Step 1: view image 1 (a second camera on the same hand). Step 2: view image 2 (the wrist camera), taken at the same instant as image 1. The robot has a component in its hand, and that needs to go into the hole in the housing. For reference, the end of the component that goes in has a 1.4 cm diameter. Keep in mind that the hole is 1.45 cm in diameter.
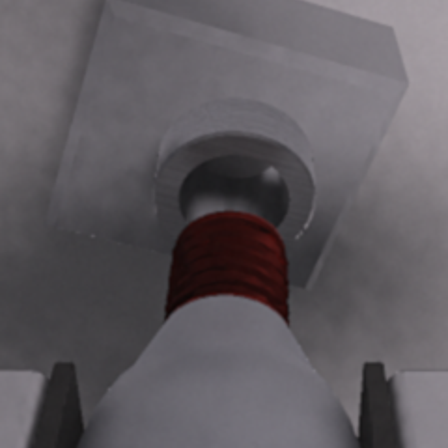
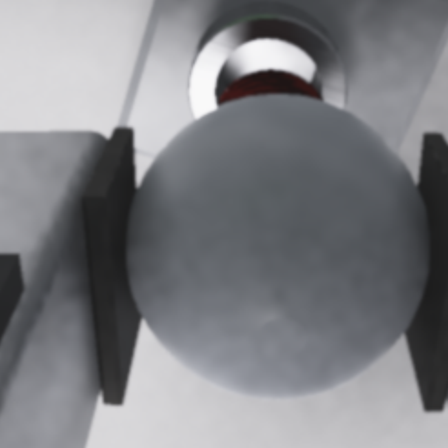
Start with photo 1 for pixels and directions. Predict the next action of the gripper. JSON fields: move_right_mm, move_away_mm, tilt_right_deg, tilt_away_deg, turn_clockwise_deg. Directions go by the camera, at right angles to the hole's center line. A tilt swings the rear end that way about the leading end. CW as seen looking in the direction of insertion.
{"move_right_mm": 0.2, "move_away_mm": 0.0, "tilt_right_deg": 0, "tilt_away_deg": 0, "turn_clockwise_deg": 0}
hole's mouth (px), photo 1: (234, 200)
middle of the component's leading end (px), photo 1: (230, 252)
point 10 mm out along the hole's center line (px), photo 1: (231, 254)
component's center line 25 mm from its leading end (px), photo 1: (221, 438)
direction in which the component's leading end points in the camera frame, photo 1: [0.00, -0.46, 0.89]
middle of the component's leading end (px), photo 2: (271, 119)
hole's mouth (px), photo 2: (267, 92)
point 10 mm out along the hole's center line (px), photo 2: (269, 120)
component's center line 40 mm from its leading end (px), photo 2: (280, 314)
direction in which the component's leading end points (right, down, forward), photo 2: [0.09, -0.51, 0.85]
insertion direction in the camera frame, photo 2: [0.09, -0.51, 0.85]
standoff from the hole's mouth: 9.7 mm
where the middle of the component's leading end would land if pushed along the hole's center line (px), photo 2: (269, 93)
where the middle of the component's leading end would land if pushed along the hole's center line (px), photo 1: (232, 200)
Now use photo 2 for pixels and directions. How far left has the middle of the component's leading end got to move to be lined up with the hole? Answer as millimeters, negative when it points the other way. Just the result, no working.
0.2
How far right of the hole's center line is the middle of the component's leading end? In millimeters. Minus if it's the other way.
0.2
